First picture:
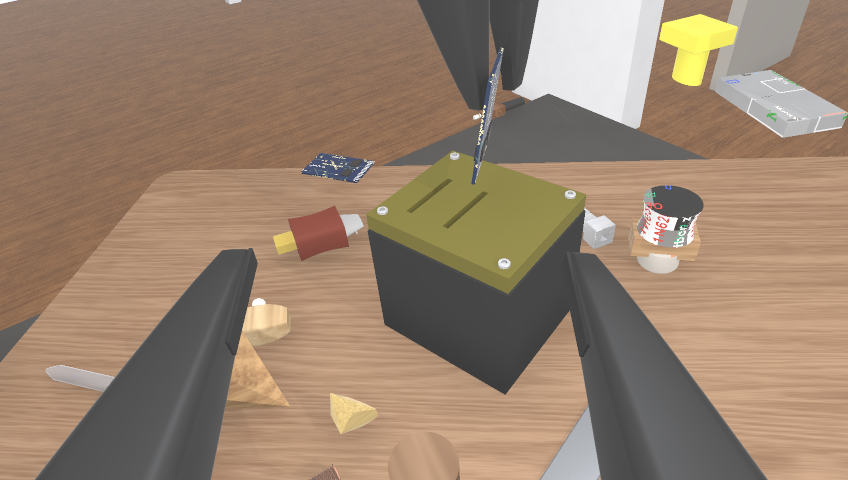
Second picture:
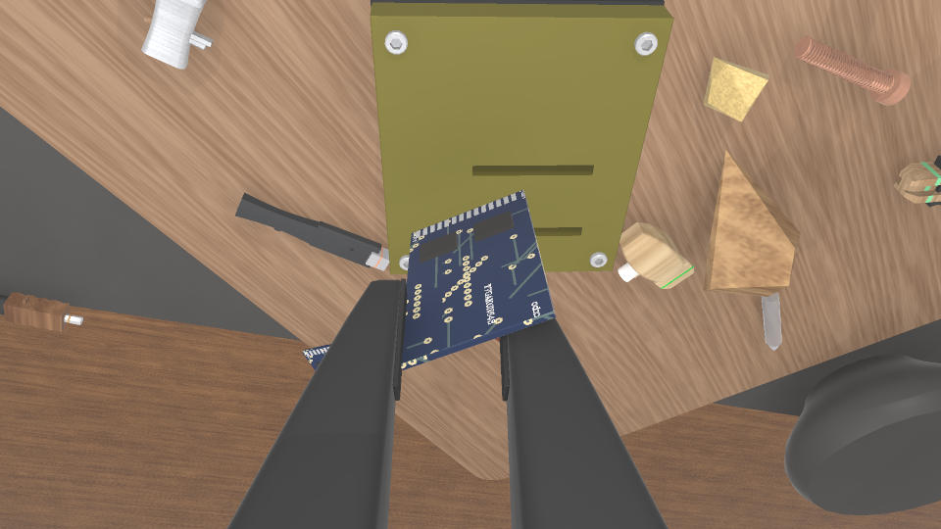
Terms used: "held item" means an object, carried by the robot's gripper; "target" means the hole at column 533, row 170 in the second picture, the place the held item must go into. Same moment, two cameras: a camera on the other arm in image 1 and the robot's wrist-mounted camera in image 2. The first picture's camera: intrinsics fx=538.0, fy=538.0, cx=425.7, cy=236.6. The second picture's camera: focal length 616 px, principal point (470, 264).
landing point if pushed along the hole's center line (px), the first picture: (479, 187)

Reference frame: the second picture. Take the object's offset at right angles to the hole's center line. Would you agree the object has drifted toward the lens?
No

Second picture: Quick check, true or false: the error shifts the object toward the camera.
False
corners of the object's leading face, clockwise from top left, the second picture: (411, 232), (523, 189), (525, 194), (414, 237)
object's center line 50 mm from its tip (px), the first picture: (496, 65)
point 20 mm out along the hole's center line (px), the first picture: (464, 172)
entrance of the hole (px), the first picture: (466, 209)
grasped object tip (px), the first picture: (479, 165)

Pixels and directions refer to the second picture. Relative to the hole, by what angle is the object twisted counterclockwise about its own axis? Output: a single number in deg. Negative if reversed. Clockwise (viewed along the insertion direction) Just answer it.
+24

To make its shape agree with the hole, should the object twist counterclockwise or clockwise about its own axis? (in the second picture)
clockwise
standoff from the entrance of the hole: 12.3 mm
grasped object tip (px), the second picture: (467, 214)

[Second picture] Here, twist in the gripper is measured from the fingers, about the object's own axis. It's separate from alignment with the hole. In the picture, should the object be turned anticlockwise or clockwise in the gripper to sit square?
clockwise

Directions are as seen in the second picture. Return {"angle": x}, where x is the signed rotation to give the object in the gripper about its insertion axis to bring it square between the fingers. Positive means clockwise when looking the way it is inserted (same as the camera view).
{"angle": 24}
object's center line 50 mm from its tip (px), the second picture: (475, 339)

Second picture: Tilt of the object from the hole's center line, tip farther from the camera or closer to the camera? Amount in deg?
farther, 9°

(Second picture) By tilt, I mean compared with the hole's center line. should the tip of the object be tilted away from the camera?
no
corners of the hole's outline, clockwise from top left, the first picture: (442, 226), (482, 191), (488, 193), (447, 228)
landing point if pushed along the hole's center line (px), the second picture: (465, 186)
